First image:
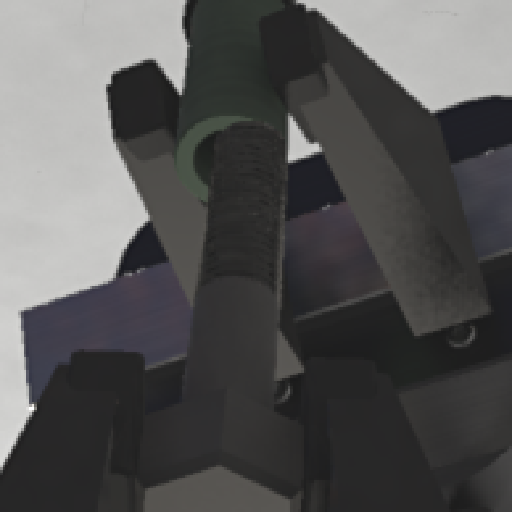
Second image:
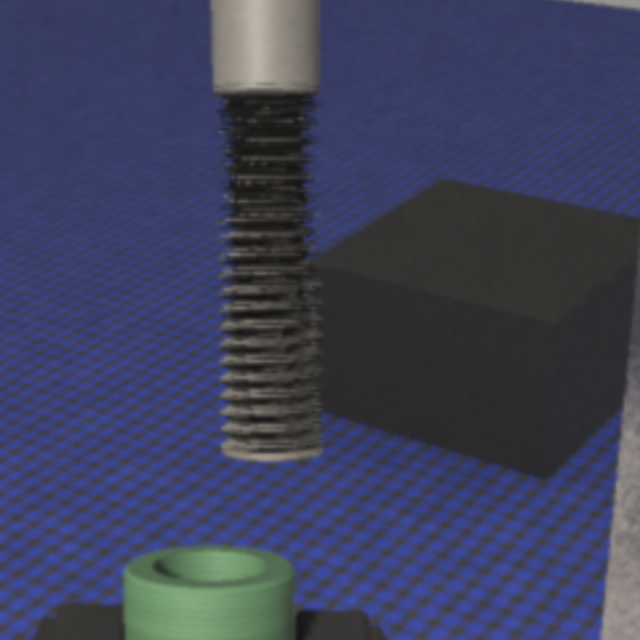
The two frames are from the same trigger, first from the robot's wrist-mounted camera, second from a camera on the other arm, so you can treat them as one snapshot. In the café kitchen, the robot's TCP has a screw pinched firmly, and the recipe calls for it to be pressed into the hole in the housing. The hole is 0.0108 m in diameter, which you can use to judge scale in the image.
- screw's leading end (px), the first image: x=251, y=150
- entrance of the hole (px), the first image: x=230, y=161
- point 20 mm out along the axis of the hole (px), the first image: x=224, y=247
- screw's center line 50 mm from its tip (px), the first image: x=226, y=412
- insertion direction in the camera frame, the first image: [0.00, -0.63, 0.78]
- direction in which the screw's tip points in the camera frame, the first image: [0.03, -0.63, 0.78]
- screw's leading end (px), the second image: x=272, y=453
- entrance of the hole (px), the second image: x=210, y=565
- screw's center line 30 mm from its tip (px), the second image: x=267, y=127
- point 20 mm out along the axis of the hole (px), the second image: x=208, y=350
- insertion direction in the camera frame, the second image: [-0.02, 0.97, 0.26]
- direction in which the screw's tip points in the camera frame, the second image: [0.00, 0.97, 0.25]
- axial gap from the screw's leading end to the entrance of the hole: 9 mm
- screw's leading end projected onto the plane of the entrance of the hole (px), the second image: x=272, y=548
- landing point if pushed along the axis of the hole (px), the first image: x=253, y=112
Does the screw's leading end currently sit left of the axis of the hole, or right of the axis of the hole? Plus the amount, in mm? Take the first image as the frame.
right, 3 mm
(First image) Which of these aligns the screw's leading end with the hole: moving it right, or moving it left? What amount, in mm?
left, 3 mm
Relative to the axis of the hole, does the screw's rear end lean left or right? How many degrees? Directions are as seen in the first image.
left, 1 degree
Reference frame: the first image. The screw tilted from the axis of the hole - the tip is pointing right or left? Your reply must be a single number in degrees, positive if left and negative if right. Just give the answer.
-1
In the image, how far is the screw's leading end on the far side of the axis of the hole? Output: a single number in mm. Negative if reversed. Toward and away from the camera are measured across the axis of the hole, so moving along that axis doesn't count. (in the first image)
-8
